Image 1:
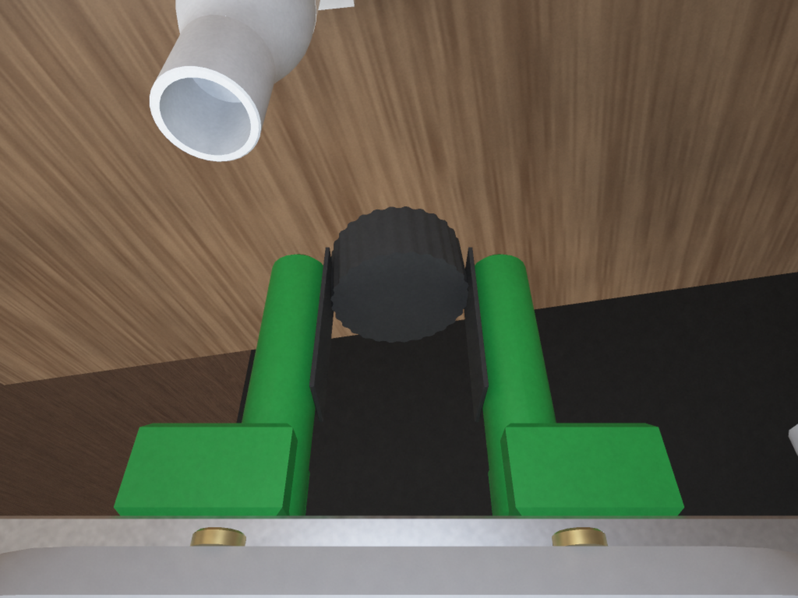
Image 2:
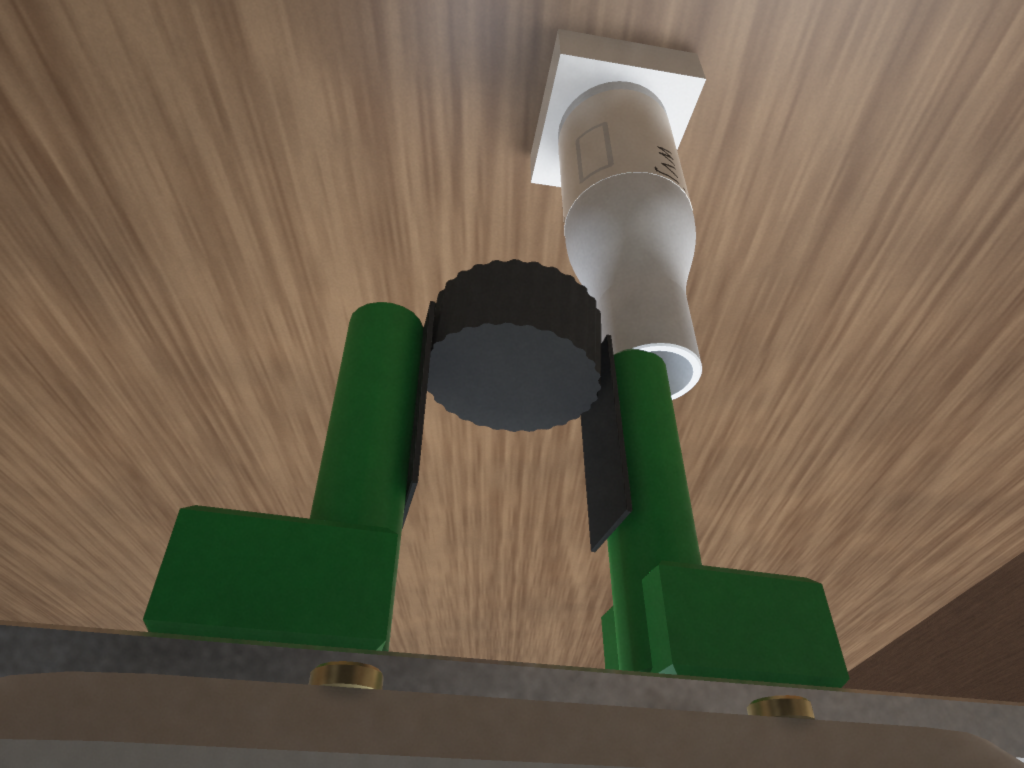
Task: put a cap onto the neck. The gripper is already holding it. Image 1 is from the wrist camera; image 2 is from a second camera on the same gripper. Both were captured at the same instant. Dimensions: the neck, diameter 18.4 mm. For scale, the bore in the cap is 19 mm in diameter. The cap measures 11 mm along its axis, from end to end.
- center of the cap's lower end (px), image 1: (396, 256)
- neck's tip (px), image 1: (206, 118)
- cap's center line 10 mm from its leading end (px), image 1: (400, 296)
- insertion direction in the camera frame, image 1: [0.00, -0.79, 0.62]
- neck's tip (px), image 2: (652, 376)
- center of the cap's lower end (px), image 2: (517, 321)
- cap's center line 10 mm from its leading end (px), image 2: (511, 376)
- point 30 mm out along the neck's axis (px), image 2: (676, 521)
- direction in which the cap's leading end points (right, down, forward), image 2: [0.08, -0.80, 0.60]
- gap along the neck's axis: 13 mm
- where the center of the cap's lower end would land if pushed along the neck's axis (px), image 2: (516, 261)
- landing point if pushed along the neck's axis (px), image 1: (396, 209)
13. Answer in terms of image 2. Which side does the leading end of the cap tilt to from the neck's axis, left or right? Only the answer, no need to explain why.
right
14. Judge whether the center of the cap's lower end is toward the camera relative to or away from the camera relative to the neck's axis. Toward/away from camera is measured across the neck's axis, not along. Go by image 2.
toward
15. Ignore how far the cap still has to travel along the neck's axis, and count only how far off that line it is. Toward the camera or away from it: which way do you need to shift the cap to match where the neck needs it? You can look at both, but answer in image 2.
Away
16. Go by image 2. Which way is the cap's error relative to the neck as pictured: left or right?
Left
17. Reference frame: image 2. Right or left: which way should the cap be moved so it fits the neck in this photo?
right
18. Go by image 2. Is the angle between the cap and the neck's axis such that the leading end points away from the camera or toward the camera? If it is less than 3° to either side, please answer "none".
none
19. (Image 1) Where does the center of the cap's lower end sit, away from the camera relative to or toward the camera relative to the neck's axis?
away
